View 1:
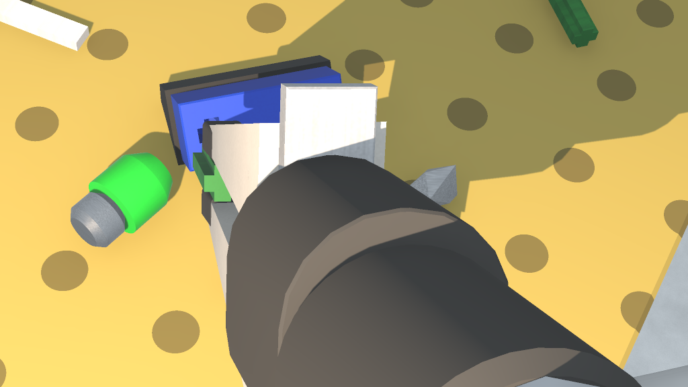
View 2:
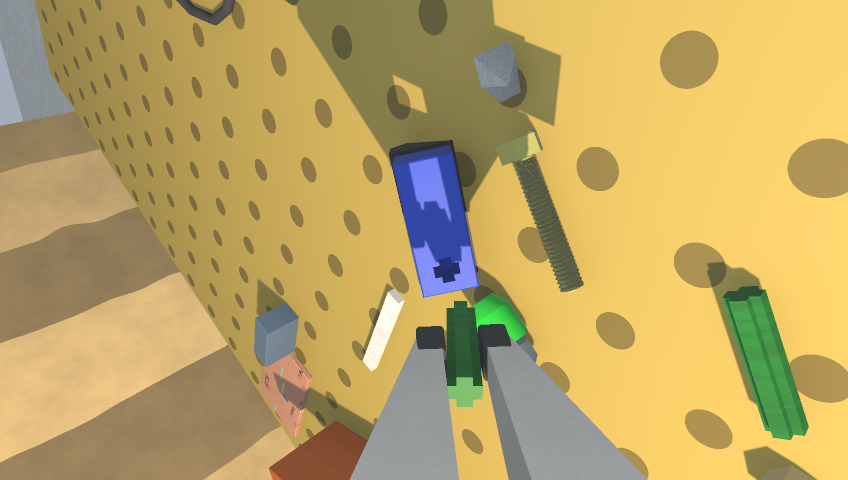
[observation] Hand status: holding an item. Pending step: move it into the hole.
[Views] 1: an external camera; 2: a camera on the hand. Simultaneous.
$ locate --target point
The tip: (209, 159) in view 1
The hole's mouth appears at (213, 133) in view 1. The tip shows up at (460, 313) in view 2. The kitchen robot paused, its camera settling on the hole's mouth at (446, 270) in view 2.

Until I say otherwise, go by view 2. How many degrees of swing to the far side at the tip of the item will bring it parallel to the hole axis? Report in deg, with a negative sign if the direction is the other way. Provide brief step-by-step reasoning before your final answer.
Tip at (460, 313)
30 mm back along its center line: (462, 358)
If it were straight, that would be at (468, 352)
The difference has a component of 4.8 px to the far side
At about 2.59 px/mm, that's 4.8 / 2.59 = 1.9 mm
Its tail end leans asin(1.9 / 30) = 4° that way, so its tip points to the near side
So: 4
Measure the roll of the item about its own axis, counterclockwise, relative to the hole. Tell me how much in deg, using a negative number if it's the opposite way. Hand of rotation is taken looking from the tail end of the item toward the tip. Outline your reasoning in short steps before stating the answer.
Across its tip, its midline runs from (446, 313) to (474, 313)
Matched to the hole, that would run from (446, 315) to (474, 311)
So it's rolled about 10° clockwise
So: -10
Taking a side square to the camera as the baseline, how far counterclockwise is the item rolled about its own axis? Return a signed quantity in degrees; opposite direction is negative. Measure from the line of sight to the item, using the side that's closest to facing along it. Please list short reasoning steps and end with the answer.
Across its tip, its midline runs from (446, 313) to (474, 313)
Square to the camera, that would run from (446, 314) to (474, 312)
So it's rolled about 2° clockwise
So: -2
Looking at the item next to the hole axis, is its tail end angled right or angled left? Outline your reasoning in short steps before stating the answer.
Tip at (460, 313)
30 mm back along its center line: (462, 358)
If it were straight, that would be at (468, 352)
The difference has a component of 6.6 px left
At about 2.94 px/mm, that's 6.6 / 2.94 = 2.2 mm
Its tail end leans asin(2.2 / 30) = 4° that way, so its tip points right
So: Left
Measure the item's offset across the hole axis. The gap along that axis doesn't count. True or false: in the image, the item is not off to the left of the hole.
True
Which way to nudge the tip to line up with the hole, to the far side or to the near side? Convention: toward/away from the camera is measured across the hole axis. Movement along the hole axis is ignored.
Near side
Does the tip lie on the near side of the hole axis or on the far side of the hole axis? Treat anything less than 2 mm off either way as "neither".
Far side
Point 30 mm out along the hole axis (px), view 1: (228, 149)
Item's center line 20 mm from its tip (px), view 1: (214, 168)
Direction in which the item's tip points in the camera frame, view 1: [-0.20, -0.18, 0.96]
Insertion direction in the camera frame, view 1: [-0.27, -0.24, 0.93]
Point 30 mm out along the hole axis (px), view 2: (451, 298)
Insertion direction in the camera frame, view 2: [-0.02, -0.30, 0.95]
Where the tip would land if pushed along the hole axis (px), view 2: (454, 283)
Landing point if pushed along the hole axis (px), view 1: (196, 142)
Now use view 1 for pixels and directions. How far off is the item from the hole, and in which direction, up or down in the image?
3.0 mm down
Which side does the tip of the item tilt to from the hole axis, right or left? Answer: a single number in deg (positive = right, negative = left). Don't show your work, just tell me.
4
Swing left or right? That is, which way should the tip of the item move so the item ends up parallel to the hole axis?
Left
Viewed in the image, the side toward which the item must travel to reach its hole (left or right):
Right
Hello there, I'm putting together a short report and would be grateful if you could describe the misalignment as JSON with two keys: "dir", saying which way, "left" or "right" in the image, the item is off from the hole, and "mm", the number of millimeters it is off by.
{"dir": "left", "mm": 6.7}
